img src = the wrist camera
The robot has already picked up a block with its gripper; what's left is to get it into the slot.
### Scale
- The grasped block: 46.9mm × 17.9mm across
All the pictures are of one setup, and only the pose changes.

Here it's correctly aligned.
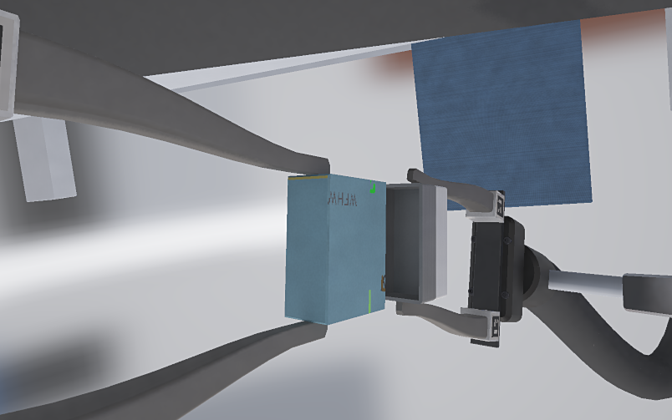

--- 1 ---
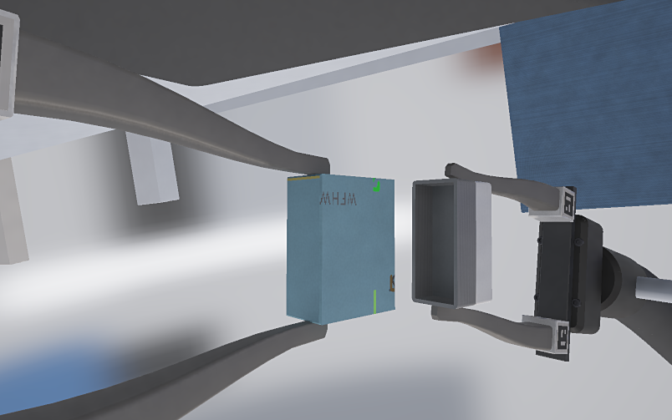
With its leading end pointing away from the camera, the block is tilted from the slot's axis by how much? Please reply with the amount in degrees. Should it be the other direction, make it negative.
0
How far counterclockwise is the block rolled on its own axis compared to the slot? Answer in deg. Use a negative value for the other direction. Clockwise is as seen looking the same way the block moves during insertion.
0
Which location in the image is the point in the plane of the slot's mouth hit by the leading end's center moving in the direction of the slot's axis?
(419, 241)

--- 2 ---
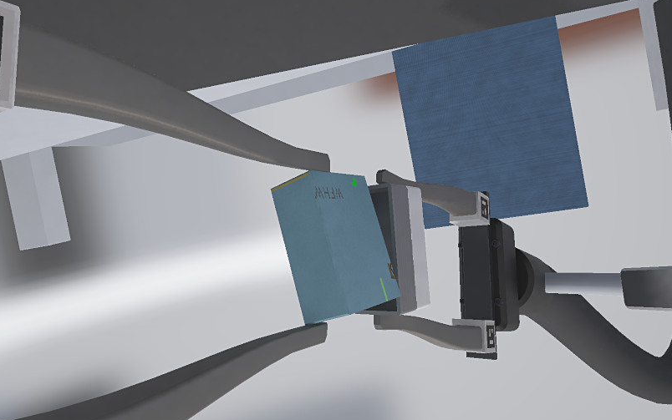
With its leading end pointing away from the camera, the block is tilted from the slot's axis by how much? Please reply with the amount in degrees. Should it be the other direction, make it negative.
2
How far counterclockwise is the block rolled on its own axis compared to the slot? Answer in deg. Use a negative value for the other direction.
13
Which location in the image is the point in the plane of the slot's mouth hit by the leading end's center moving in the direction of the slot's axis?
(371, 240)

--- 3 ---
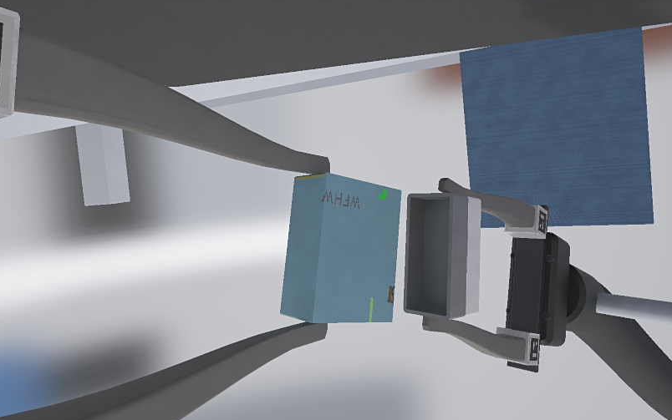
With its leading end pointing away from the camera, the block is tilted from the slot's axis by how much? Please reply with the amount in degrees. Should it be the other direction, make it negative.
-9
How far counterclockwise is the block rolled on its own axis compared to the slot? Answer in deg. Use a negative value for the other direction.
1
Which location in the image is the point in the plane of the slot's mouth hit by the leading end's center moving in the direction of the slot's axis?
(420, 253)

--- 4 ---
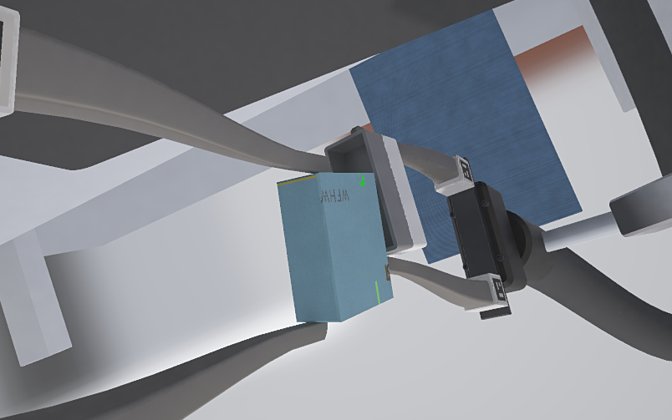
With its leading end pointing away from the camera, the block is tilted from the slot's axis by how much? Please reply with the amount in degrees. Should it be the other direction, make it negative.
2
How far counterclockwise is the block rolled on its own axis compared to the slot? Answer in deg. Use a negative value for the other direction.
-11
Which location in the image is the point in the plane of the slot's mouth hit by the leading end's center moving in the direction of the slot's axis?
(371, 236)

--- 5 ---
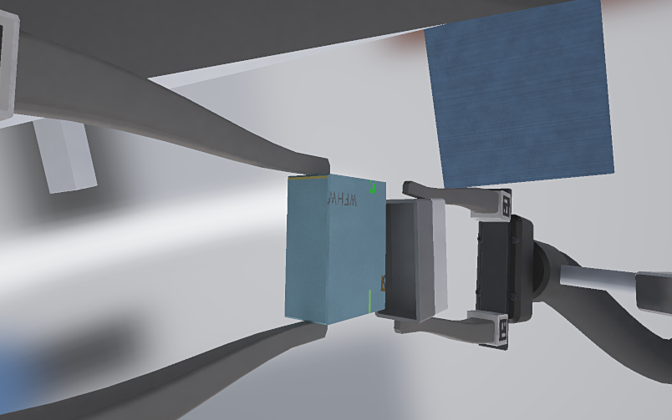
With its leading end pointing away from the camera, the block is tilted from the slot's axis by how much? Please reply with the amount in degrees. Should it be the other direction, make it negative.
3
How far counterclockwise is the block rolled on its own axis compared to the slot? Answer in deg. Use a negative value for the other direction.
0
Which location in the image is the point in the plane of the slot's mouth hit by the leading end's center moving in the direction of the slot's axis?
(394, 239)

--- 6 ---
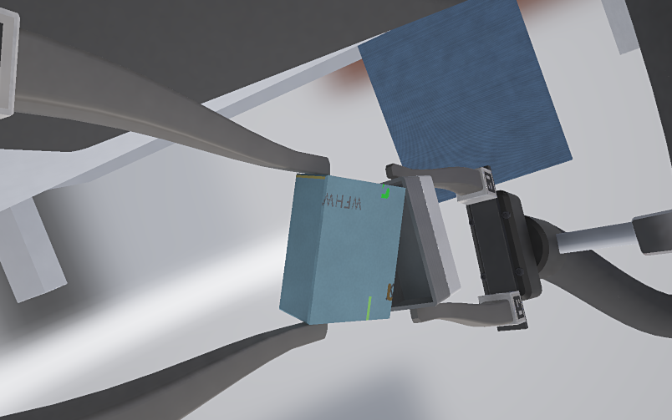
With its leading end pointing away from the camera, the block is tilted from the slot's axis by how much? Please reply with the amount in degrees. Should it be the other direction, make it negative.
-14
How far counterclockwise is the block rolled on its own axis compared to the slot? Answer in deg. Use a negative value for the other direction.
-19
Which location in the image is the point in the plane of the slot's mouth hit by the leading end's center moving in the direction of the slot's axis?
(396, 244)
